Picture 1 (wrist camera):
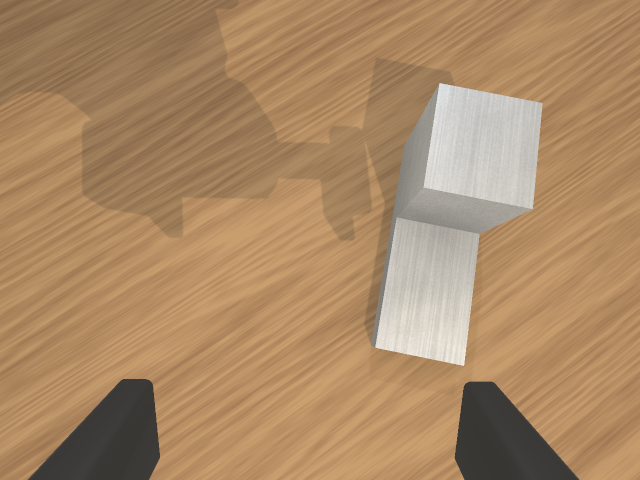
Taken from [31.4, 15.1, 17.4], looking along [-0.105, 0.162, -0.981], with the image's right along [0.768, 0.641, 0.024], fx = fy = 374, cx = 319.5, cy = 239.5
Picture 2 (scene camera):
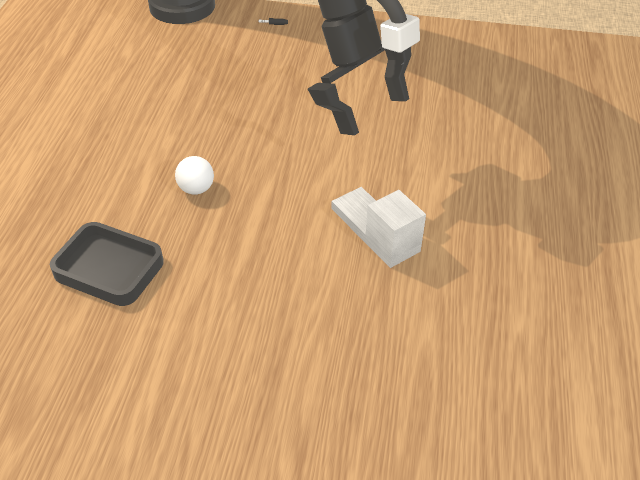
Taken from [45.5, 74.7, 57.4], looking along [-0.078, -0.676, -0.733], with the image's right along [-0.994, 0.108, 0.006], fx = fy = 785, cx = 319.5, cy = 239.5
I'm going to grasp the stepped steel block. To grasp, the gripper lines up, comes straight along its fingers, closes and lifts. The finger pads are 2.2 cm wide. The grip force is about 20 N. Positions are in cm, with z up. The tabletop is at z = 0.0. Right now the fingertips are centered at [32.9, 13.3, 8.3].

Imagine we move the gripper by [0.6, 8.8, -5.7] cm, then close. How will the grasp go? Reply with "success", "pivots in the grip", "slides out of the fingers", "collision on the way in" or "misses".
success

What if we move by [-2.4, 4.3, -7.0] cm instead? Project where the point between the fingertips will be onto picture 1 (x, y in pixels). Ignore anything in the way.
[332, 255]

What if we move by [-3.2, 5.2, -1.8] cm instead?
[340, 190]

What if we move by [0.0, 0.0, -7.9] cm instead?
[309, 370]

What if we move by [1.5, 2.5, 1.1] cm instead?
[445, 387]

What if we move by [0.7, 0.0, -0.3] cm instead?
[333, 440]

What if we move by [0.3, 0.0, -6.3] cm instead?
[315, 380]

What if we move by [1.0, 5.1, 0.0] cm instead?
[477, 277]

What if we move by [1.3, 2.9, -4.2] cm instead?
[393, 342]
